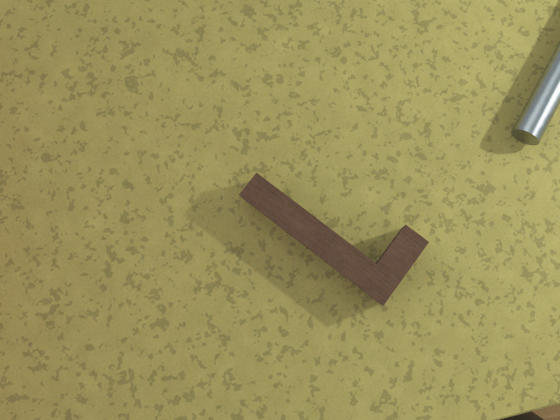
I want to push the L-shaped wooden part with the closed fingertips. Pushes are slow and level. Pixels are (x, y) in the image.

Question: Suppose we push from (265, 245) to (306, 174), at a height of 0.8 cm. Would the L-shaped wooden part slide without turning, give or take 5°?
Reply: No.
